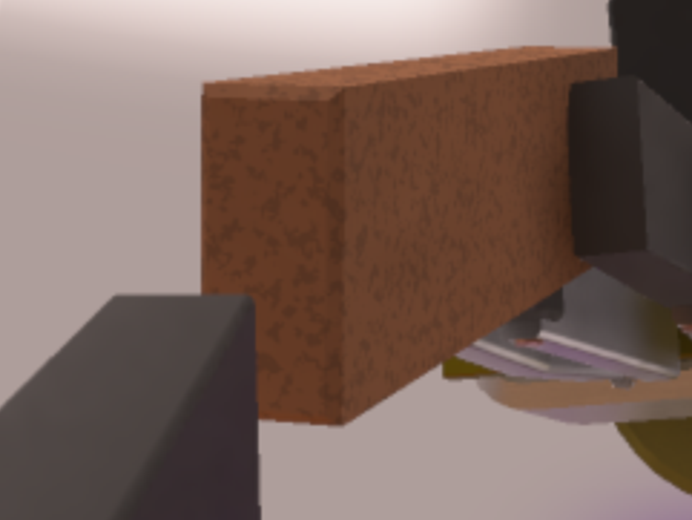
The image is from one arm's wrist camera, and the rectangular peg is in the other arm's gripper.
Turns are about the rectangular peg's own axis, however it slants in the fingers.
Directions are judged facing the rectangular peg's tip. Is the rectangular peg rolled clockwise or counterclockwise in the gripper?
clockwise

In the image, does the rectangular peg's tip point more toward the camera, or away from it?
toward
